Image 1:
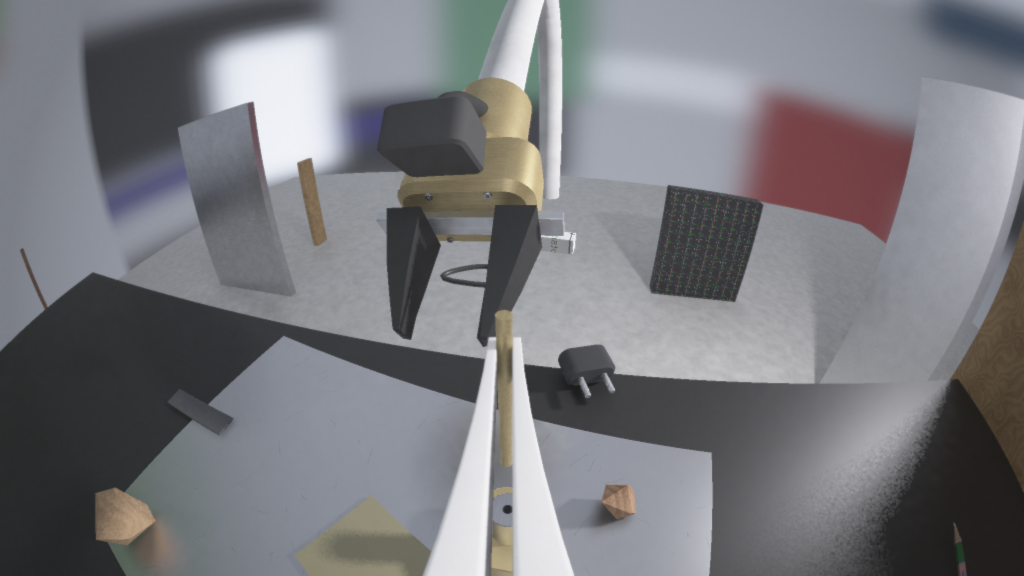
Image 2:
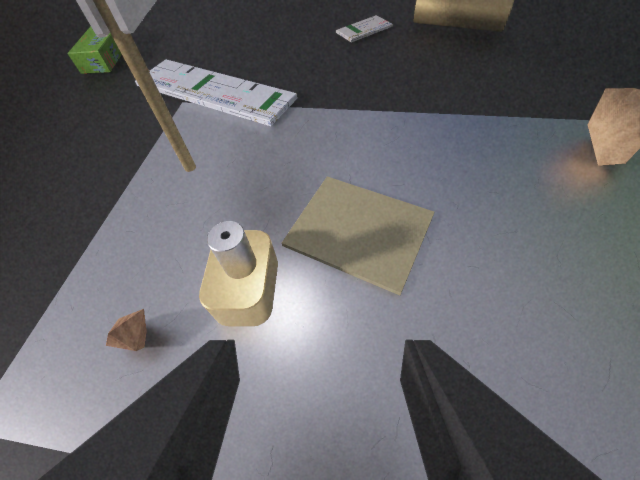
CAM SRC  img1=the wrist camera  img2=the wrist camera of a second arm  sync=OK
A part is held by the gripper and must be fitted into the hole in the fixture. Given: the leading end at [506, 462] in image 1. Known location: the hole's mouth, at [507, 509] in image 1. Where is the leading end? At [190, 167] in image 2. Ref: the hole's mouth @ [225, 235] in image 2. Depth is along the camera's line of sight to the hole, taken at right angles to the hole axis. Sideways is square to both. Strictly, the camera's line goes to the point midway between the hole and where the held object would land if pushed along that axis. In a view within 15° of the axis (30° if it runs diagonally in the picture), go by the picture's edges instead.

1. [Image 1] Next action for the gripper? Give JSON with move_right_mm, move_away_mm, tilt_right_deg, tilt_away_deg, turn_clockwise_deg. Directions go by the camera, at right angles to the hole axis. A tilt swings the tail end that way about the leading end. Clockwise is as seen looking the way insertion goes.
{"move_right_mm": 0.0, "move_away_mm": -0.1, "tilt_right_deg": 0, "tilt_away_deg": 0, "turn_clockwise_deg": 0}
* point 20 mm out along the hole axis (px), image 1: [507, 489]
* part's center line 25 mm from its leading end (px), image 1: [505, 419]
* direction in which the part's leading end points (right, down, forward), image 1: [0.00, 0.85, 0.52]
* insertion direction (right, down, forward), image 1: [0.00, 0.85, 0.52]
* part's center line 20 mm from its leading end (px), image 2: [164, 118]
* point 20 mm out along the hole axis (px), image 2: [210, 207]
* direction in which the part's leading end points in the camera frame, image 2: [0.06, 0.56, 0.83]
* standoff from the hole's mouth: 42 mm
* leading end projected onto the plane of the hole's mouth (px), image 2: [225, 235]
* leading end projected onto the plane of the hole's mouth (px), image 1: [507, 509]
